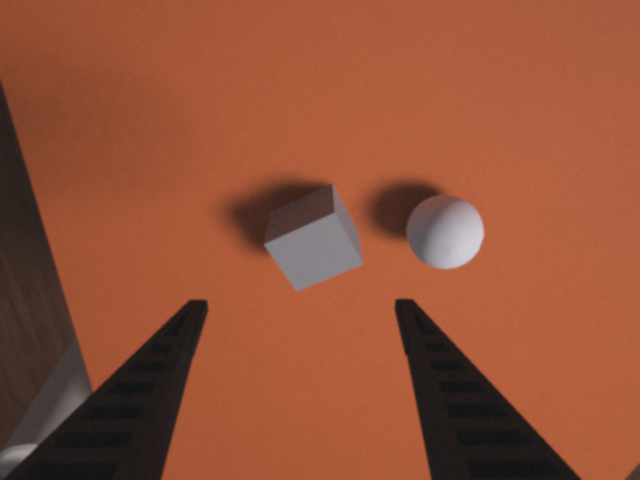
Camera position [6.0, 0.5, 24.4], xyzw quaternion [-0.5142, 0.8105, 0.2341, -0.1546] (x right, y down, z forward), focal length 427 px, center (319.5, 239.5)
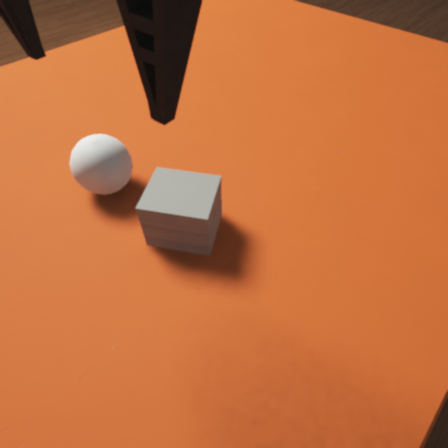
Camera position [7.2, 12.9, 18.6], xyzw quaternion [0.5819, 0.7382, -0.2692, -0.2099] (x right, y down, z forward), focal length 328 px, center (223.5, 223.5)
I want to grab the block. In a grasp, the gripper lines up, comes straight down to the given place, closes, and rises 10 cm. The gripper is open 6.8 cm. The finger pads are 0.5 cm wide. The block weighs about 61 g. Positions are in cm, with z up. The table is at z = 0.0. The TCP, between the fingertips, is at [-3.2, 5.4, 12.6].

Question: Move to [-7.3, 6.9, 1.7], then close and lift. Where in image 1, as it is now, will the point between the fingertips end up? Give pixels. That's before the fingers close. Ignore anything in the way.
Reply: [314, 243]

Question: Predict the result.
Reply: It's held firmly, and lifts cleanly.

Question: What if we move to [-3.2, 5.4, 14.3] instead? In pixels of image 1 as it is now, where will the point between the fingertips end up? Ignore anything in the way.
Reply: [300, 338]

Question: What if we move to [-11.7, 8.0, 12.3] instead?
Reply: [332, 439]

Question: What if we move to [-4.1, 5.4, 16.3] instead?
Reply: [312, 408]

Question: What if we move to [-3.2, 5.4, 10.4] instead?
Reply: [303, 267]

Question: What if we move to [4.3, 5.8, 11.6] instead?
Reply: [178, 116]

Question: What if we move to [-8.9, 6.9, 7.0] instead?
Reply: [325, 316]

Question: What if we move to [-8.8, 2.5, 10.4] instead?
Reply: [414, 336]

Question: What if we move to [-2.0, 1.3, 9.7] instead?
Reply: [383, 199]
